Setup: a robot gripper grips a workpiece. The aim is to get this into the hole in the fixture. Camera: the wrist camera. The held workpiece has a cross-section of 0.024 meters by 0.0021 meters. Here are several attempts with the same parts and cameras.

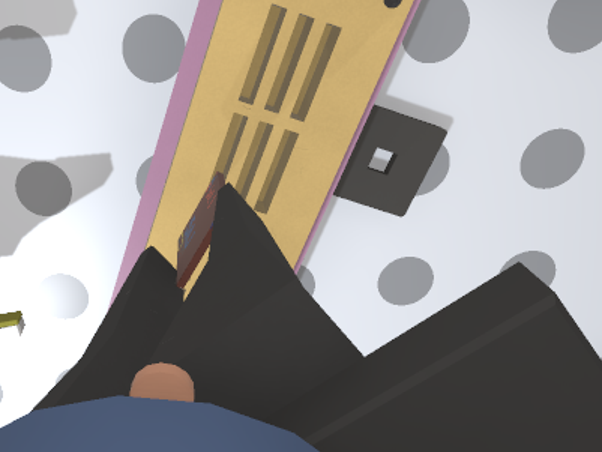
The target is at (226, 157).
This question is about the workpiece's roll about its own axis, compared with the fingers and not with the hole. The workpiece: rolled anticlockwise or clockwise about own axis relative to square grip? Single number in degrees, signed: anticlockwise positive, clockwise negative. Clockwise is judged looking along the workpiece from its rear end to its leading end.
21
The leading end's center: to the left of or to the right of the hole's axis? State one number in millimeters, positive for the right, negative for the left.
-8.6
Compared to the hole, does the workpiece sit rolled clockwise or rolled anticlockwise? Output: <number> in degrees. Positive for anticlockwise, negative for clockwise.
-10
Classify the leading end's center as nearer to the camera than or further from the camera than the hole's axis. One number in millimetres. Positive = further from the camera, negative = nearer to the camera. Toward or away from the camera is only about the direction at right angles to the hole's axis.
11.7
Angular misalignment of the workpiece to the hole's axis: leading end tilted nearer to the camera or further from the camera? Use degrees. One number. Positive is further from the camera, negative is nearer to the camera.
0
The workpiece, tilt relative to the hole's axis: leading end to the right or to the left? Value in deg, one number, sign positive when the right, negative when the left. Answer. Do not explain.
-1
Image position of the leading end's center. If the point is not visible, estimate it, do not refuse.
(200, 207)

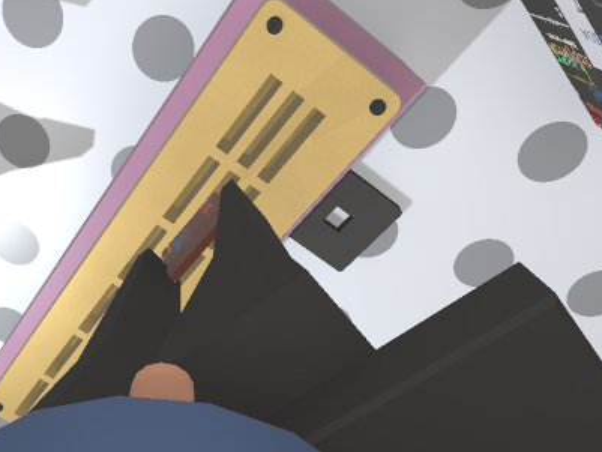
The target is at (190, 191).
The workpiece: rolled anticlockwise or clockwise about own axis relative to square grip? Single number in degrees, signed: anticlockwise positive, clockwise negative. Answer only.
8
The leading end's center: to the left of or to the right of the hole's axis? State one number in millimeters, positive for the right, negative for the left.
2.5
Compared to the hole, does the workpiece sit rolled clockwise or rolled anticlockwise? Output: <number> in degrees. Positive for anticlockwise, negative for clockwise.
-7
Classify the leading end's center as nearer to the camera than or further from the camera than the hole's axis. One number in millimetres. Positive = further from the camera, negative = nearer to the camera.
2.9
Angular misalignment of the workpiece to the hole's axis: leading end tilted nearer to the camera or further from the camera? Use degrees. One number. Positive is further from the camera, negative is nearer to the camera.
20
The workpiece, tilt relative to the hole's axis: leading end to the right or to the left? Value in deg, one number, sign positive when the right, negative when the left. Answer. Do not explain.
-8
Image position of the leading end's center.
(190, 224)

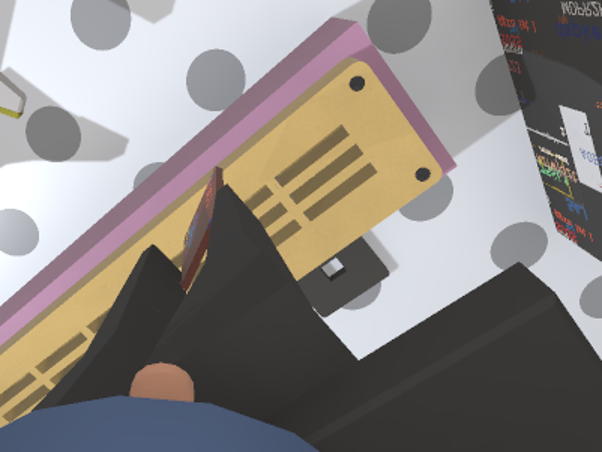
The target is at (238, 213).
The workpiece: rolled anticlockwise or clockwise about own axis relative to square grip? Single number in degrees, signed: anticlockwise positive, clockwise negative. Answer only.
27
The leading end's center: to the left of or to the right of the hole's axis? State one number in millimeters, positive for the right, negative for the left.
-11.1
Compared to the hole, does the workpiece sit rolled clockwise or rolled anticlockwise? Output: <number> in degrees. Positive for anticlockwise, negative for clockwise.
27
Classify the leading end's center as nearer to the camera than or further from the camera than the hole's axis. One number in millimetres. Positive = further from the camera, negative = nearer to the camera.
-12.5
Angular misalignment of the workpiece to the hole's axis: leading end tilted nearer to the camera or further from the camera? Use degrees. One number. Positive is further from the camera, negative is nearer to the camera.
-2
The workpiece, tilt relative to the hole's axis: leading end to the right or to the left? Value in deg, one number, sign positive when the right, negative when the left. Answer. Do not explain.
0
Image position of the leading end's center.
(202, 203)

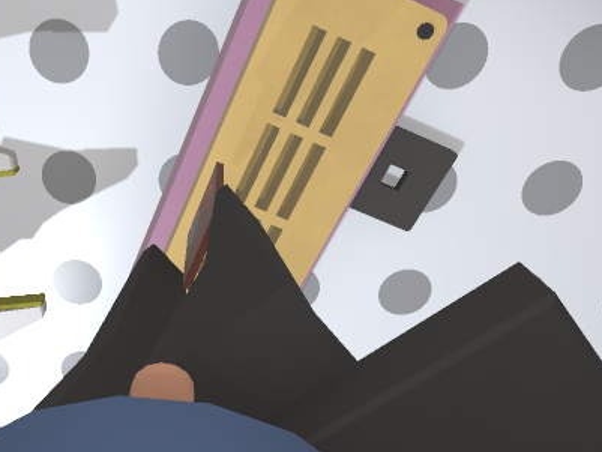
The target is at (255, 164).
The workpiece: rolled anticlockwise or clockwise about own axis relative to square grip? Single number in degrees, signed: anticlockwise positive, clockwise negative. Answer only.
29
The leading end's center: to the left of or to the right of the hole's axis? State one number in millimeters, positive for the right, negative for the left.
-16.5
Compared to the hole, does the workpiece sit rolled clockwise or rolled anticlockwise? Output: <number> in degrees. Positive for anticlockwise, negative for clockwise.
2
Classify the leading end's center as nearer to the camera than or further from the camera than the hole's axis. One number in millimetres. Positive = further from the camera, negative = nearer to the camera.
2.4
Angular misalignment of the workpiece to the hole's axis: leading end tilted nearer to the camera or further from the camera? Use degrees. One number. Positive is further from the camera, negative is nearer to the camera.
-4
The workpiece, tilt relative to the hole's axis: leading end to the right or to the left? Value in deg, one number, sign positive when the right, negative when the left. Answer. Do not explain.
2
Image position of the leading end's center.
(205, 199)

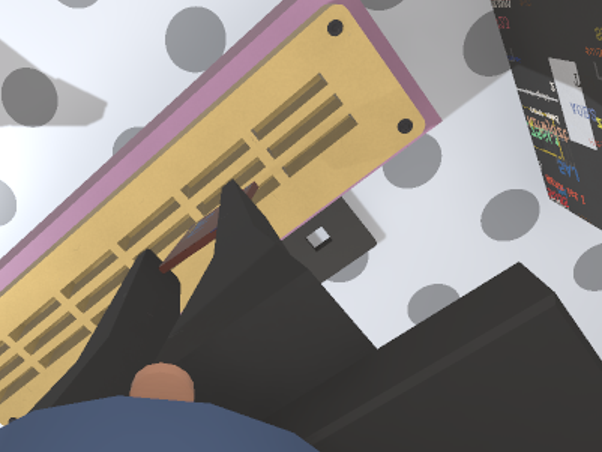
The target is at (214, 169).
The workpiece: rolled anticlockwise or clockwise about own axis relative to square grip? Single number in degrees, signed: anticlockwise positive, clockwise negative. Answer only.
-2
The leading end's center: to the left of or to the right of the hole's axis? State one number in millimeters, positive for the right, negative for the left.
2.7
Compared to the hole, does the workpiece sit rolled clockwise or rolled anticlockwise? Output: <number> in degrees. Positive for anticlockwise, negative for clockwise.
-1
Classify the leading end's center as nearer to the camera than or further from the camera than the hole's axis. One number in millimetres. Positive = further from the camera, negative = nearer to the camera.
4.6
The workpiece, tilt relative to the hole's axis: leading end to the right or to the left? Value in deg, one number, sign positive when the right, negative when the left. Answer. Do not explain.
14
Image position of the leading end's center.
(224, 206)

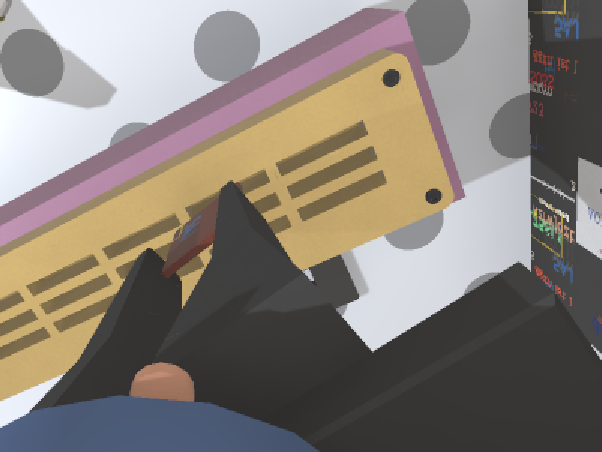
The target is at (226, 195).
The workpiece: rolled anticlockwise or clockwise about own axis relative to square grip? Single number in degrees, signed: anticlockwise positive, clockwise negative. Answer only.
0
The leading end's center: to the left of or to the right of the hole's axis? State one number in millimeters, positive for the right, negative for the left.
-5.6
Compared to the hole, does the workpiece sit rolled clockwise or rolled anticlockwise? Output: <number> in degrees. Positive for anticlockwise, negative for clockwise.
13
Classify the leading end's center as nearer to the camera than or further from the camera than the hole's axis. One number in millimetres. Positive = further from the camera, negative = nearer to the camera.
2.6
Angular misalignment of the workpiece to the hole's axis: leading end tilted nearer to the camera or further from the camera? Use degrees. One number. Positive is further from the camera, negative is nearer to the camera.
3
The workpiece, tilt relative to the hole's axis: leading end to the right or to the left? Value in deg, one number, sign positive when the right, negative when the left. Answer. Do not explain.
3
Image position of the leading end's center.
(208, 209)

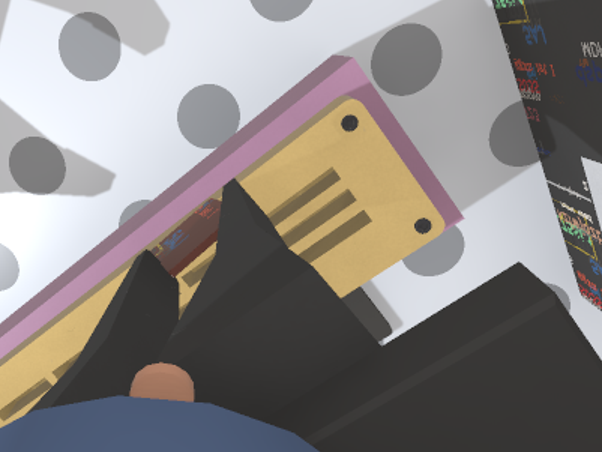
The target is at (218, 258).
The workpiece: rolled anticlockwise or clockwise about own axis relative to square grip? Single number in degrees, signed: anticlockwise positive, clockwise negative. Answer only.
-2
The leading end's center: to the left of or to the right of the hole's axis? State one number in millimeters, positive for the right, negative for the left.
-12.8
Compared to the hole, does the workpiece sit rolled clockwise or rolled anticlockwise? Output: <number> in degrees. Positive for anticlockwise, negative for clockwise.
0
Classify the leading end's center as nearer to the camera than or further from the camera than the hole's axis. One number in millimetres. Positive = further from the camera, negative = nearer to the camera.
-8.8
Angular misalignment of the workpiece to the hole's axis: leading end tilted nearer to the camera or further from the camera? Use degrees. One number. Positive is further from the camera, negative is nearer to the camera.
14
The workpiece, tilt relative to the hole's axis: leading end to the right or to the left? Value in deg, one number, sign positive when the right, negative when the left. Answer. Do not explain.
-15
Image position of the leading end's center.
(182, 226)

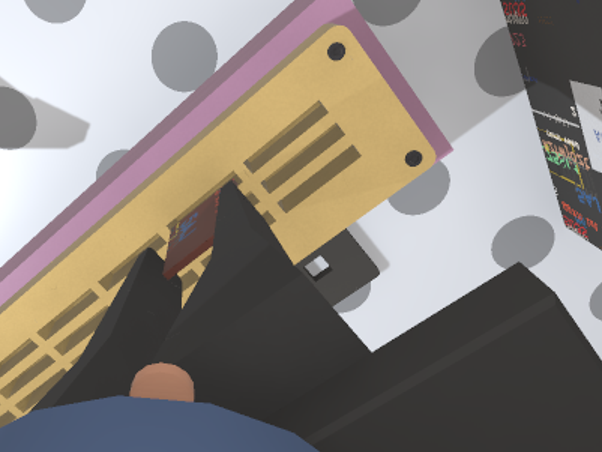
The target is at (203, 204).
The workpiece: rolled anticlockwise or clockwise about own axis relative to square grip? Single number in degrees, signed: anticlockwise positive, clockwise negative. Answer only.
0
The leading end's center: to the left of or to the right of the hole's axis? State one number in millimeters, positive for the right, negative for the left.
0.0
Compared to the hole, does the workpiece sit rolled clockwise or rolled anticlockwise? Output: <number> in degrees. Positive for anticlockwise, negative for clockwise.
0
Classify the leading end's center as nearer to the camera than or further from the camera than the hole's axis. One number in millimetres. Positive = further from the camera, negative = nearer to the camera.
0.0
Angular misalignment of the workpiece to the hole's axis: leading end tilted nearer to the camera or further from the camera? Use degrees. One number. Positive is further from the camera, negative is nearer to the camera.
0
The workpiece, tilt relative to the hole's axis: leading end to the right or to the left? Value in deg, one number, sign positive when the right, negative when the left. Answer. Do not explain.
0
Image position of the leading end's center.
(203, 206)
